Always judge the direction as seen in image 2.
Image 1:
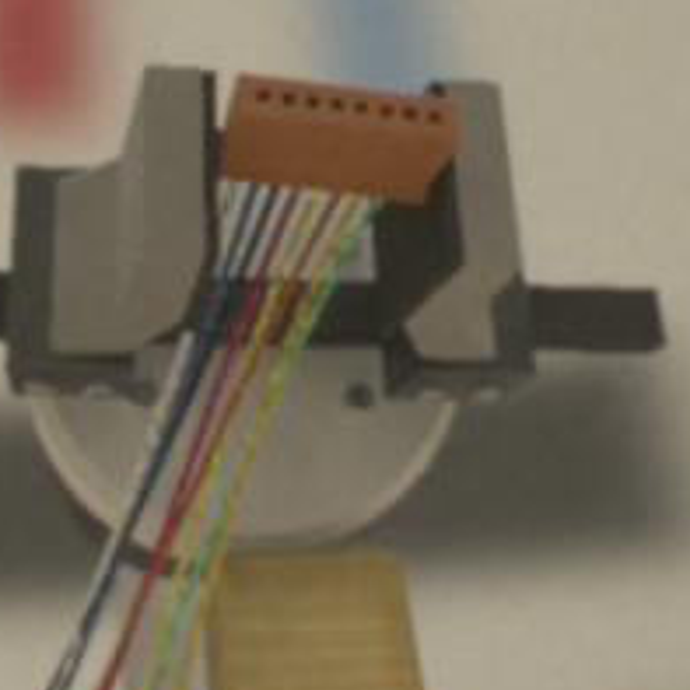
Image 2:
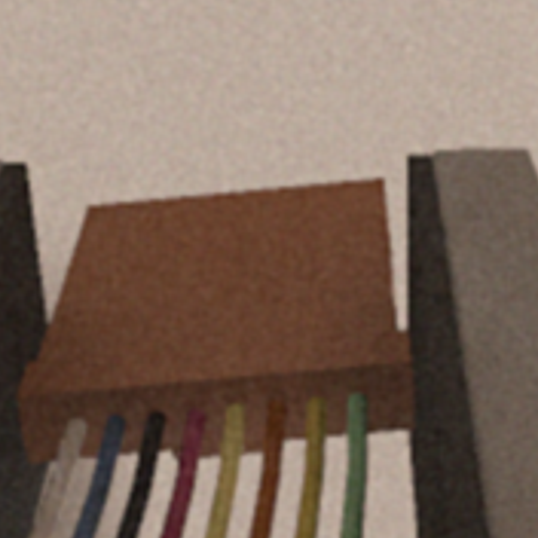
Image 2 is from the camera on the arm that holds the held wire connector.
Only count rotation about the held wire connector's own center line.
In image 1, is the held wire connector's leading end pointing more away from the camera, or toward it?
Toward

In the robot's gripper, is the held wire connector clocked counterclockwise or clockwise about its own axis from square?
Counterclockwise
